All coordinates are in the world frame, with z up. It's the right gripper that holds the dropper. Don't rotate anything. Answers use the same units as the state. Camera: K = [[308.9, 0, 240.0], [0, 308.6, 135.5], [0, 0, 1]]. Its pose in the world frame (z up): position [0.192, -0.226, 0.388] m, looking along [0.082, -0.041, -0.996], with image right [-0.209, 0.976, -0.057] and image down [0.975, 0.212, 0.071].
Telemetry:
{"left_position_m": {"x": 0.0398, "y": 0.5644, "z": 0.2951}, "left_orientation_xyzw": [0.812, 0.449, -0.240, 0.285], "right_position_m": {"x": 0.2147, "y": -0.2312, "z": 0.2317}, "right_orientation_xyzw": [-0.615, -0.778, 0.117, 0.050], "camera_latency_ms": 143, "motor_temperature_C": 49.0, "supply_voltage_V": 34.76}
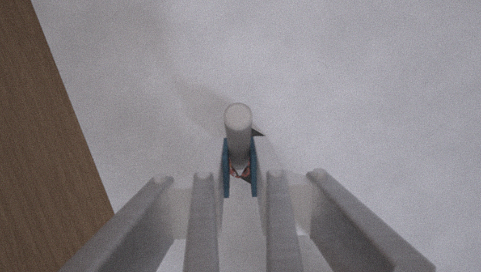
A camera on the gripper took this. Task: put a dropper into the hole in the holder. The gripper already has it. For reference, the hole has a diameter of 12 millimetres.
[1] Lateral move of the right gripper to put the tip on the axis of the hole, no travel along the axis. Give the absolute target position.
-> {"x": 0.2090, "y": -0.2328, "z": 0.2317}
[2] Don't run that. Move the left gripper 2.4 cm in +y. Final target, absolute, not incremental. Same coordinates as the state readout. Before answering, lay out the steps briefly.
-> Now at {"x": 0.0398, "y": 0.5644, "z": 0.2951}
Move by {"x": 0.0000, "y": 0.0240, "z": 0.0000}
x: 0.0398 + 0.0000 = 0.0398
y: 0.5644 + 0.0240 = 0.5884
z: 0.2951 + 0.0000 = 0.2951
Final answer: {"x": 0.0398, "y": 0.5884, "z": 0.2951}
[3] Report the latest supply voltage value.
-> 34.76 V
